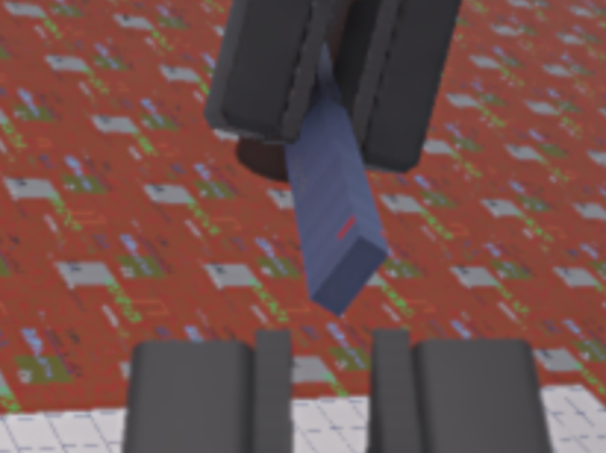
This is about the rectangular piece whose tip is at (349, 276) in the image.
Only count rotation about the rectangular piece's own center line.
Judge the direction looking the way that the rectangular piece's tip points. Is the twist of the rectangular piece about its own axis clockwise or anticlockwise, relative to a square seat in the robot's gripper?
anticlockwise
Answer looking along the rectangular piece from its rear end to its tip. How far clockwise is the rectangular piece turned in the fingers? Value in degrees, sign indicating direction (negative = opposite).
-18
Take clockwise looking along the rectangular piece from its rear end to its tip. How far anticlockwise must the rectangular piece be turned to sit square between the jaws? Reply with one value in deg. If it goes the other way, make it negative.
-18
